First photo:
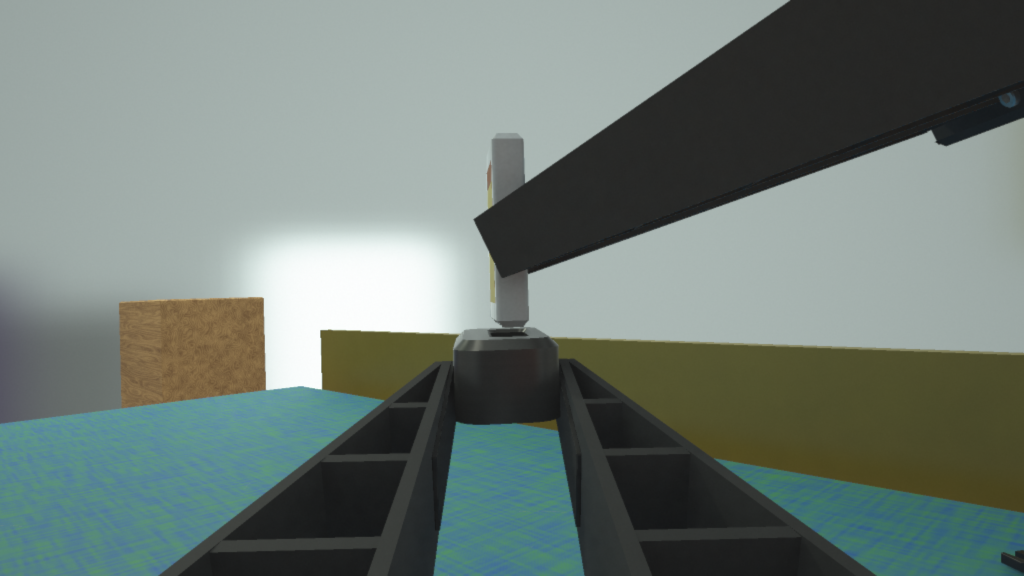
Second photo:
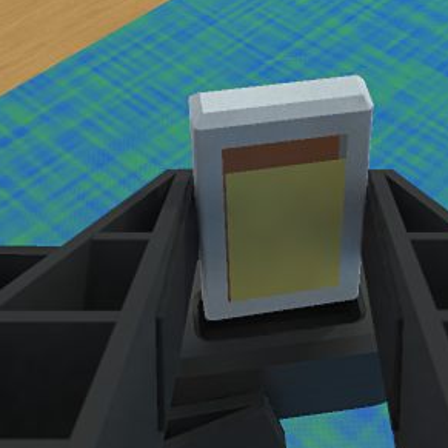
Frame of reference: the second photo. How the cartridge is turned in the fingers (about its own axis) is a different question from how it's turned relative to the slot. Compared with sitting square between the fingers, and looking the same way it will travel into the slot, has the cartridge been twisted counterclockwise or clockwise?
counterclockwise
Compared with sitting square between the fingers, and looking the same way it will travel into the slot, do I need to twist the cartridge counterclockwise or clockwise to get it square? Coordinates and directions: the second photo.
clockwise
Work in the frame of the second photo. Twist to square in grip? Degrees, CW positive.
+10°
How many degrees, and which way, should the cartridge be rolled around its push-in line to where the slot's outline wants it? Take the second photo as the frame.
2° clockwise.
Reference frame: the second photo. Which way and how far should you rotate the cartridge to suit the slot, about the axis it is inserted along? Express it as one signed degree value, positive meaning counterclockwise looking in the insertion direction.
-2°
